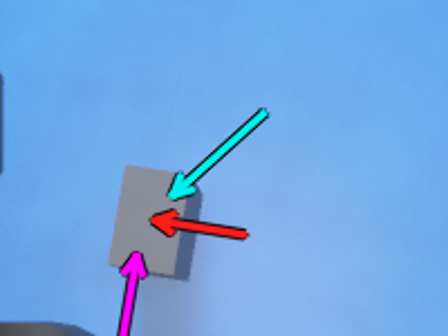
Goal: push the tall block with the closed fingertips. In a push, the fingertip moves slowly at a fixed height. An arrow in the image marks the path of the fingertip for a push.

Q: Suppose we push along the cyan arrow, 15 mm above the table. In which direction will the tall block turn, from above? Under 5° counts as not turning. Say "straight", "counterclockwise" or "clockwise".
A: counterclockwise
